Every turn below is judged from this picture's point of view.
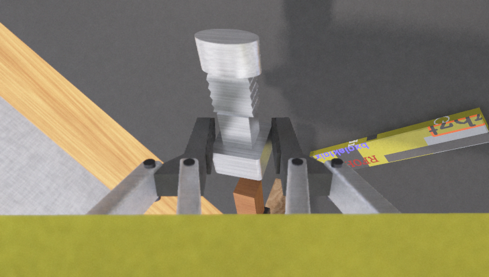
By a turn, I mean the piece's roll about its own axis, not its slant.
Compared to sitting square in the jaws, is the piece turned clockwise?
Yes
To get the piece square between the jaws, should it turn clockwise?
No
